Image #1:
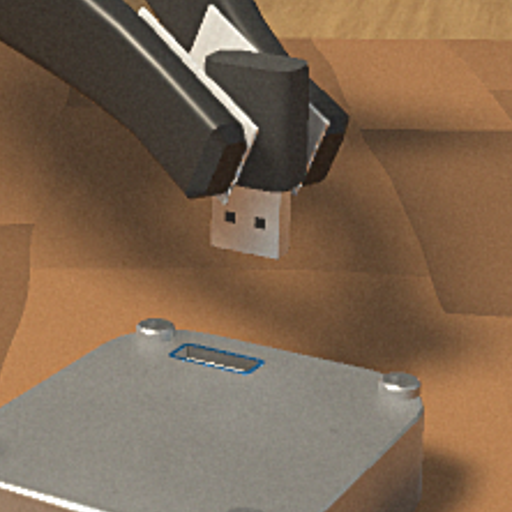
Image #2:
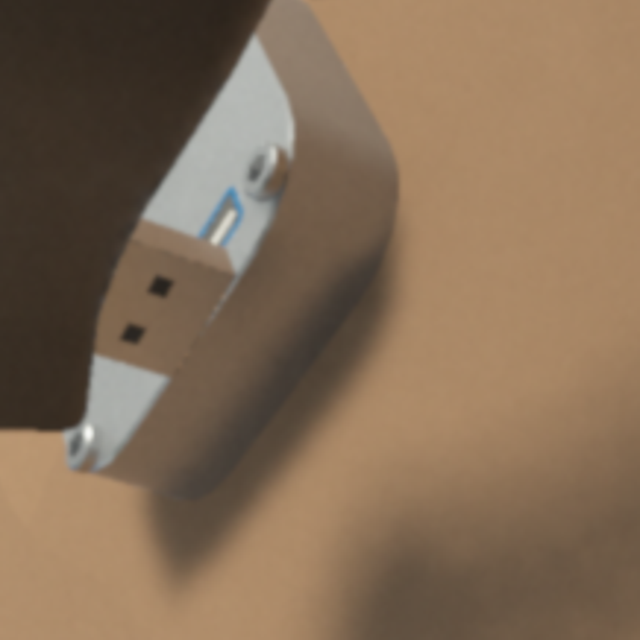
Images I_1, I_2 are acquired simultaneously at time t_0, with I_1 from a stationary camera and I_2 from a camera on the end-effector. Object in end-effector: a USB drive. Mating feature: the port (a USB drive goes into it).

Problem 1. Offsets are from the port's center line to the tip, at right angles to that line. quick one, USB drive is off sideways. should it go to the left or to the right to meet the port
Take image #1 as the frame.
to the left
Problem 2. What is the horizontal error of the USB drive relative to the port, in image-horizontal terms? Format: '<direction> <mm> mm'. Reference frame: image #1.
right 4.8 mm
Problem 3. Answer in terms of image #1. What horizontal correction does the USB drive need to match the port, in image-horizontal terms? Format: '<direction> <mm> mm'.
left 4.8 mm
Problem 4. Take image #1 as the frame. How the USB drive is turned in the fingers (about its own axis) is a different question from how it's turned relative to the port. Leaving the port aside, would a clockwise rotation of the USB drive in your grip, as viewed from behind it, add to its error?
No
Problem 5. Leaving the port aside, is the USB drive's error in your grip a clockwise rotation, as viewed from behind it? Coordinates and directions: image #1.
No
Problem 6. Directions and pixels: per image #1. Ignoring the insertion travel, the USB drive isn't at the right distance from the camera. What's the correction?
Bring it closer to the camera.
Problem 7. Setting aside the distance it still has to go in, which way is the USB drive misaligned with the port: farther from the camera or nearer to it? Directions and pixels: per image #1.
Farther
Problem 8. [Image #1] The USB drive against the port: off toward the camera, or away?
away
